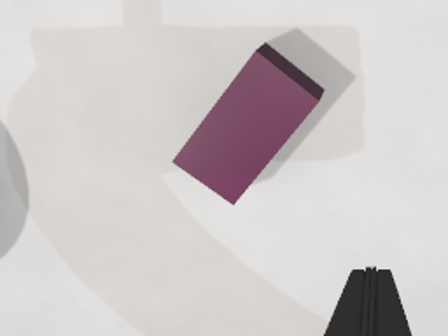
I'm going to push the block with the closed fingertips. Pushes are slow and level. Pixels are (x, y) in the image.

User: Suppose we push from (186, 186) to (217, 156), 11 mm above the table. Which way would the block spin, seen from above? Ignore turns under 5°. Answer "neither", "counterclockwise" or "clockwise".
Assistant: neither
